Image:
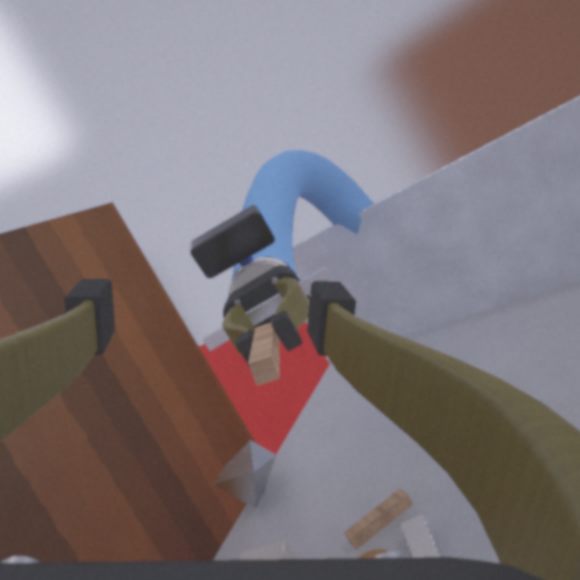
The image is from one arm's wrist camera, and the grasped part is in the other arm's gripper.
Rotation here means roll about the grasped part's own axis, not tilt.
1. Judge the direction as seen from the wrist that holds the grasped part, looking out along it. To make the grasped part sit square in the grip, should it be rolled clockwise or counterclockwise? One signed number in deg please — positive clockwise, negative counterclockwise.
11
